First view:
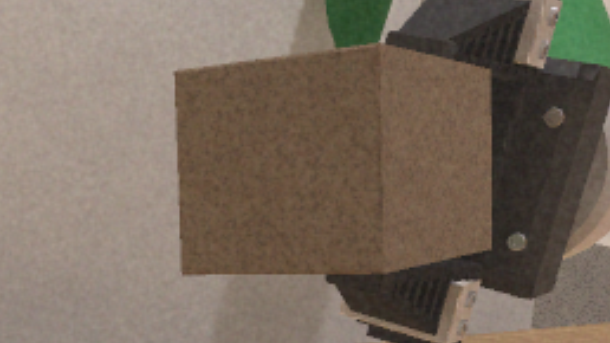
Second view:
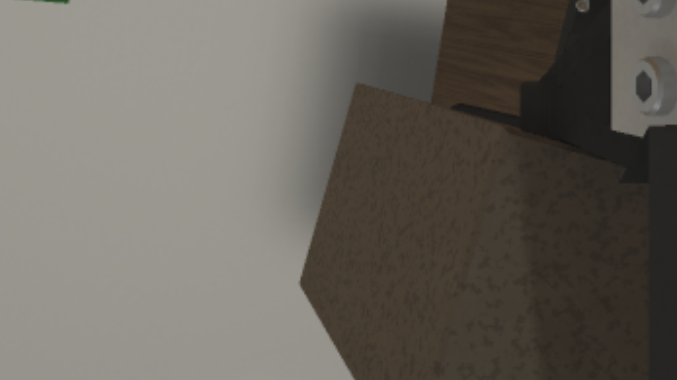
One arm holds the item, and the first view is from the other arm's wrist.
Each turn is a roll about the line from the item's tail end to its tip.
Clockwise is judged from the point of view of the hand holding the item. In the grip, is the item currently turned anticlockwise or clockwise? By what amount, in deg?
clockwise, 16°
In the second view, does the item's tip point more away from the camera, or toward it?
away
